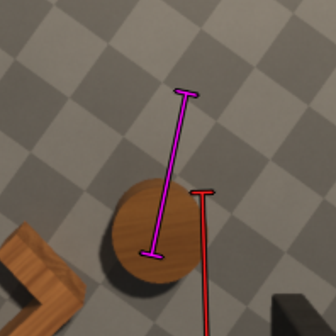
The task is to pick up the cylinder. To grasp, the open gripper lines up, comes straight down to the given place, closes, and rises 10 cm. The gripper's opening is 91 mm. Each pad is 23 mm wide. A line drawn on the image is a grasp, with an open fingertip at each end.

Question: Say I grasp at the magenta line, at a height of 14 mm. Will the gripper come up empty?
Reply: Yes
